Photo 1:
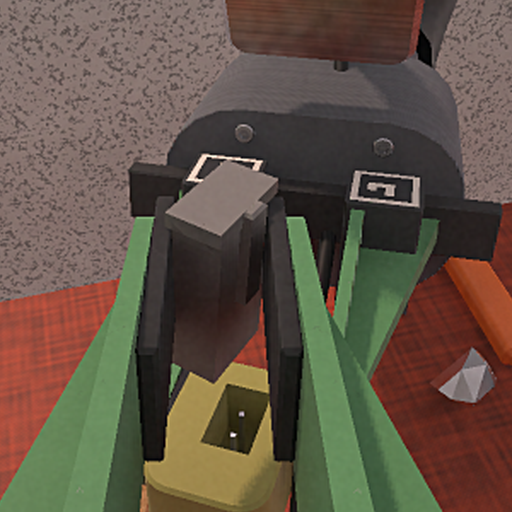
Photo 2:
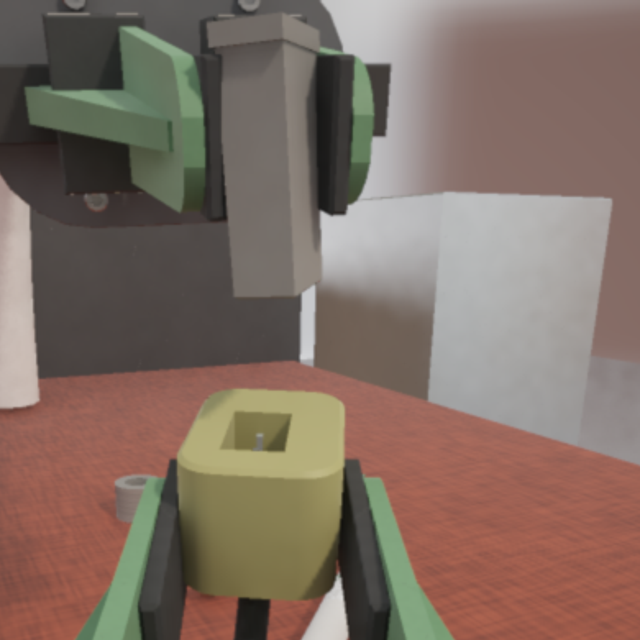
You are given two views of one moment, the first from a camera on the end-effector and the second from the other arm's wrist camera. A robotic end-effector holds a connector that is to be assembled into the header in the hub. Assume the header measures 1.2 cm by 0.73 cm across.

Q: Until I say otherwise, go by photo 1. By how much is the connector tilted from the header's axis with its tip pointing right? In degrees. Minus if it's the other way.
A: -4
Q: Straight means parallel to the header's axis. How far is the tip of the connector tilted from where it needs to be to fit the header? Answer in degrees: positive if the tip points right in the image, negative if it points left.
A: -4°
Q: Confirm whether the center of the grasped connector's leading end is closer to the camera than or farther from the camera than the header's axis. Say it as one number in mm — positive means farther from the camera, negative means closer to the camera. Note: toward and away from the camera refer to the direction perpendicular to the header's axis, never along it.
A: -1.7
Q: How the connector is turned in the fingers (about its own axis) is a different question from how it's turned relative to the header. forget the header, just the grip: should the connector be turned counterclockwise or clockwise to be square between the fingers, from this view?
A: counterclockwise
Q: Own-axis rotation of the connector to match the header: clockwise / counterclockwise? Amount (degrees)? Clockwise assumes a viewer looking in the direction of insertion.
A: counterclockwise, 13 deg
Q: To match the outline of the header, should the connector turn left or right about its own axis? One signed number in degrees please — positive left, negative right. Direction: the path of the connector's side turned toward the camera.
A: -13
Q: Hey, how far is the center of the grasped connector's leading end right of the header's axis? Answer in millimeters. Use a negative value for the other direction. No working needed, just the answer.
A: -2.9
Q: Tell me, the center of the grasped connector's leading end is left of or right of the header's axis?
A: left
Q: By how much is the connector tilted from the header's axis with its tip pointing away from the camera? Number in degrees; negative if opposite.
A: 3
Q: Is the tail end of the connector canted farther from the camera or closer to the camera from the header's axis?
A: closer
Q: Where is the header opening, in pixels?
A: (237, 417)
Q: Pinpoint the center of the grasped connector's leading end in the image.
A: (215, 347)
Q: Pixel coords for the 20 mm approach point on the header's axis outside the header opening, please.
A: (236, 315)
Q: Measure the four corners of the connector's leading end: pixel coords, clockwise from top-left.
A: (216, 312), (258, 331), (213, 385), (170, 363)
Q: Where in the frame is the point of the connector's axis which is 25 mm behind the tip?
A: (223, 195)
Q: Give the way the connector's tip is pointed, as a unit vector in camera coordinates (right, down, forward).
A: [-0.04, 0.78, 0.62]
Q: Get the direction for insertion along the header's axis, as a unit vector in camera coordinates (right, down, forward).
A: [0.02, 0.82, 0.58]
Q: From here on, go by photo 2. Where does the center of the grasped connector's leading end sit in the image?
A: (280, 289)
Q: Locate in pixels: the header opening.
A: (258, 430)
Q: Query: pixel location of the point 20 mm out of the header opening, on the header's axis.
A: (259, 254)
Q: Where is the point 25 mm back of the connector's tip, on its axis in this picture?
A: (266, 27)
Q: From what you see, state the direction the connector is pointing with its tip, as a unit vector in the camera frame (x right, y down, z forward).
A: [0.06, 0.91, 0.41]
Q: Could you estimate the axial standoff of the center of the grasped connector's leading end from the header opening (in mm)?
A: 15.9 mm
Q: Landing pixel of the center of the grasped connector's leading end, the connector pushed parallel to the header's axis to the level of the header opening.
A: (278, 423)
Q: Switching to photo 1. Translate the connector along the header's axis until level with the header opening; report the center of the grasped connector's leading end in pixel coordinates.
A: (217, 426)
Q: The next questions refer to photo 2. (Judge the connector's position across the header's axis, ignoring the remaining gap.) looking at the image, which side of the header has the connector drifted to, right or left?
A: right
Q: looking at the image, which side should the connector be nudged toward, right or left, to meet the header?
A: left
